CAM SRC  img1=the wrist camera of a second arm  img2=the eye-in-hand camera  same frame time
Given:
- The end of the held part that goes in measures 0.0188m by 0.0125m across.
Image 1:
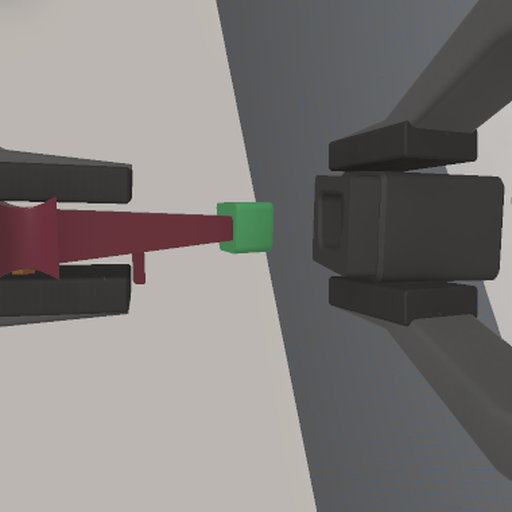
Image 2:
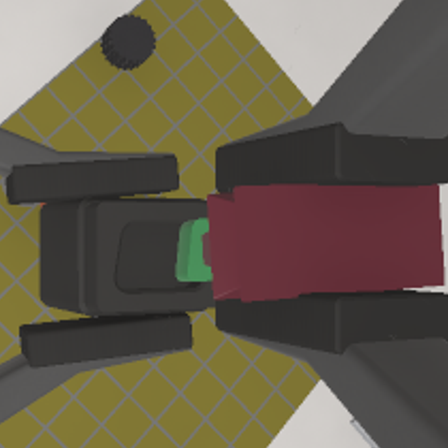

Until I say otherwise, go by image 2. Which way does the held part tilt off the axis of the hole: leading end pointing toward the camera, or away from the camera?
away
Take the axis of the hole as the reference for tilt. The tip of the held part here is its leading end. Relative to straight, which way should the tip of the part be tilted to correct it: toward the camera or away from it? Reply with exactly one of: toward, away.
toward
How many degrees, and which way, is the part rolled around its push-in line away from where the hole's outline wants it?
3° counterclockwise.
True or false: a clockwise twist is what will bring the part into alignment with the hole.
True
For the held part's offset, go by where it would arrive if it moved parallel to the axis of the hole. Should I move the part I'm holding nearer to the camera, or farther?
I should move it nearer.
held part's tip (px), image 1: [262, 225]
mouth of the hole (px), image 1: [329, 222]
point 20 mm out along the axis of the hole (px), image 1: [252, 221]
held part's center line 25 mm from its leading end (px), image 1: [162, 229]
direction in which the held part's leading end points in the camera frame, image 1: [0.89, -0.04, 0.45]
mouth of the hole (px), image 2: [162, 256]
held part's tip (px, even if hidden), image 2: [215, 249]
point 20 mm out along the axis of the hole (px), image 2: [200, 257]
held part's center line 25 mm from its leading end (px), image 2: [258, 245]
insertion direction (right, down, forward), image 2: [-0.45, -0.01, 0.89]
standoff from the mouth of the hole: 1.65 cm
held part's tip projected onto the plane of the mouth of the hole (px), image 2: [183, 248]
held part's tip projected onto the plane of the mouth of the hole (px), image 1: [323, 226]
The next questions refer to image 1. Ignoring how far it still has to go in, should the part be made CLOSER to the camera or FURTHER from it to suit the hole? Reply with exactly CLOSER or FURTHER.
CLOSER
